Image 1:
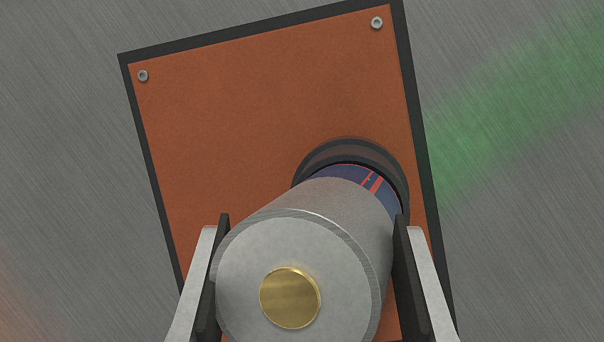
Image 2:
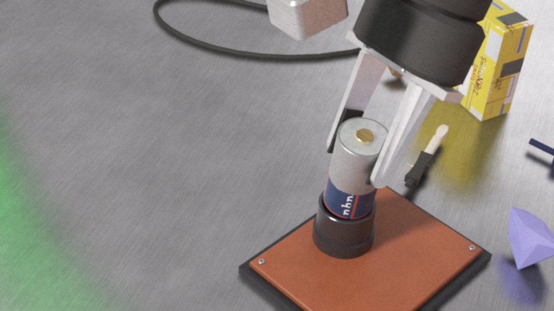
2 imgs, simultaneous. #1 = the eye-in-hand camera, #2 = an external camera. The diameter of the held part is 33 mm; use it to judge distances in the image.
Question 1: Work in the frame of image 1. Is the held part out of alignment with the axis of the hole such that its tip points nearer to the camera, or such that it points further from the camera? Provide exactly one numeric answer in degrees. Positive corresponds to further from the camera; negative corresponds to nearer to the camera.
1

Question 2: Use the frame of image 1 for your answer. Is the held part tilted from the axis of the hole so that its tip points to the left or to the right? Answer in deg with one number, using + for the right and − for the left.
9

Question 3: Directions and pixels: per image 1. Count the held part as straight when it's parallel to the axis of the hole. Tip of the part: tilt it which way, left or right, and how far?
9° to the left
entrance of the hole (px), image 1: (347, 214)
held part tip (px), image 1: (346, 217)
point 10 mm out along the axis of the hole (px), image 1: (347, 224)
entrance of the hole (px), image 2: (347, 202)
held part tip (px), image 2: (348, 199)
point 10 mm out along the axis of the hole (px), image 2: (348, 191)
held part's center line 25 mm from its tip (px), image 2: (354, 174)
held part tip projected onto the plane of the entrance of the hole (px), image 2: (347, 202)
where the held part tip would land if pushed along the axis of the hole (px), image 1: (347, 214)
